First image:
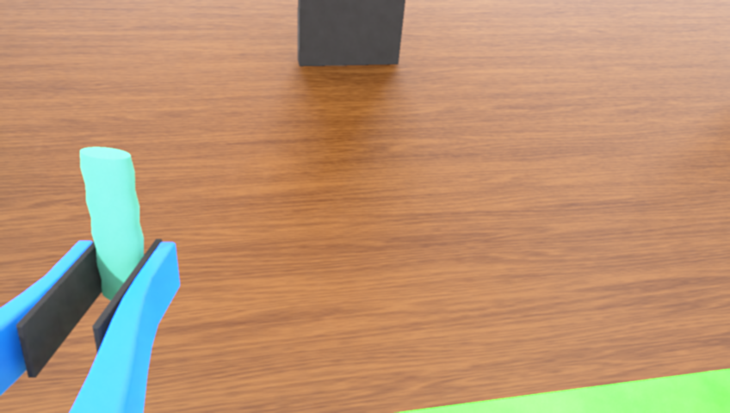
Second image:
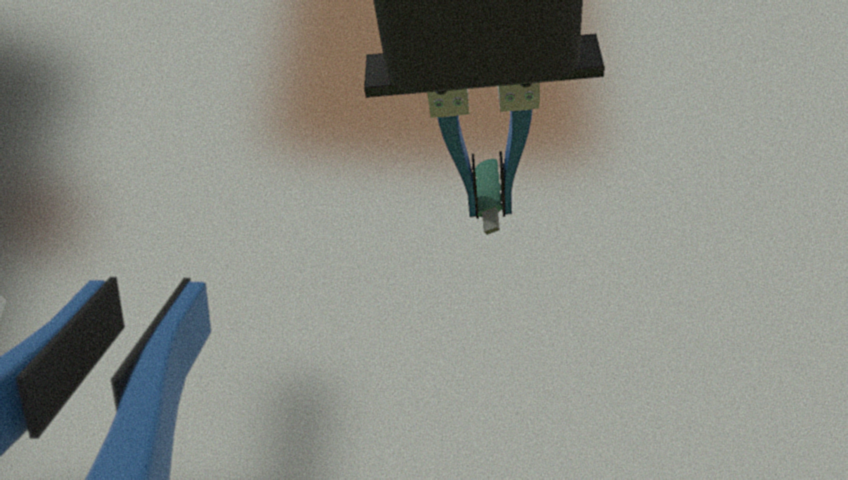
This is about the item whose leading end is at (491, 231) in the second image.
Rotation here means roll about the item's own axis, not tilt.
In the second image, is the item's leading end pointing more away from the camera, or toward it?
toward
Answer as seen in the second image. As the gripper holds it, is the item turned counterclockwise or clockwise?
counterclockwise
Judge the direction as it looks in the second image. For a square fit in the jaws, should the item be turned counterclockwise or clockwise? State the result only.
clockwise
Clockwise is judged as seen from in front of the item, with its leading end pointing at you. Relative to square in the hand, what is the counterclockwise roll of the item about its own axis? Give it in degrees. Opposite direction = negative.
25
